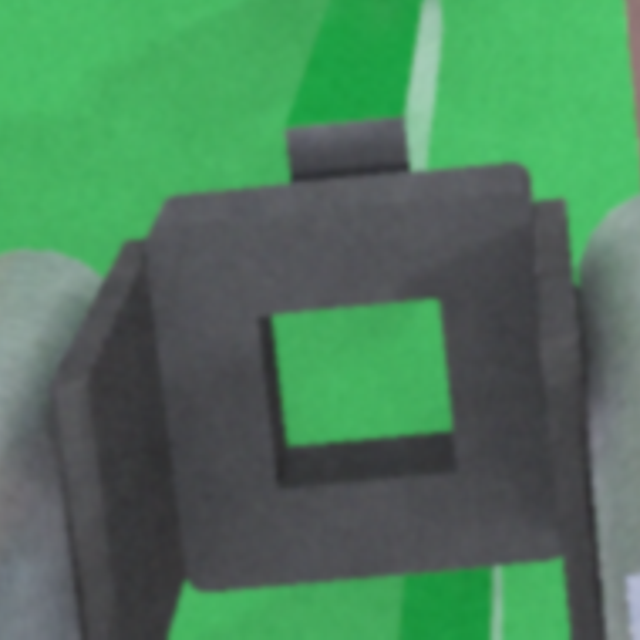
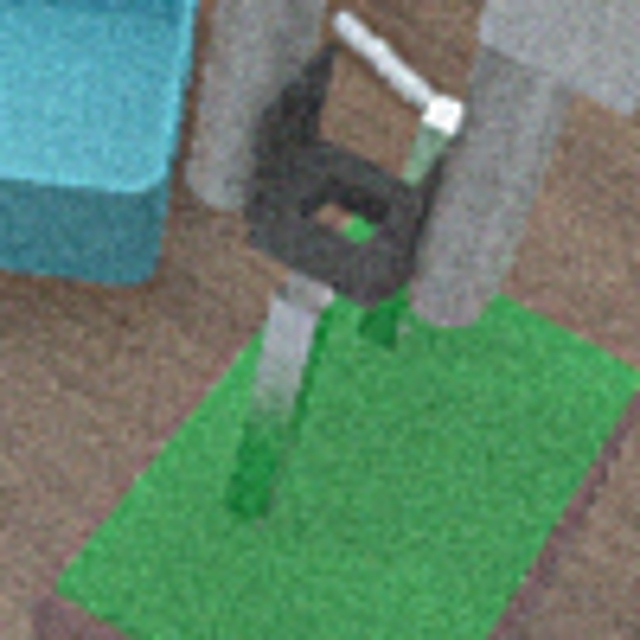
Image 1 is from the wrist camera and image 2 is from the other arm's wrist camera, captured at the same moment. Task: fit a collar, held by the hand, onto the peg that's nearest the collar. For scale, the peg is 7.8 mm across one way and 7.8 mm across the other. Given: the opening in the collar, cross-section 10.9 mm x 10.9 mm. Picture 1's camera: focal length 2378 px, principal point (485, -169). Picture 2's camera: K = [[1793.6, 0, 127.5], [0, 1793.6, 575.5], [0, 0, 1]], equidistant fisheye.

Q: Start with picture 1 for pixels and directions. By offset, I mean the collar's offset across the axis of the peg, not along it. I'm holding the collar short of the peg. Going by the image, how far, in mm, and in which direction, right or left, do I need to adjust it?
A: 2.9 mm, left

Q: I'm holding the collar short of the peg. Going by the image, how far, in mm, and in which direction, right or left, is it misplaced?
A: 2.9 mm, right

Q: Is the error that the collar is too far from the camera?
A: Yes

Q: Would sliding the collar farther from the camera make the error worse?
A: Yes

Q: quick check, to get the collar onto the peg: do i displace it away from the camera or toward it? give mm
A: toward the camera, 9.5 mm
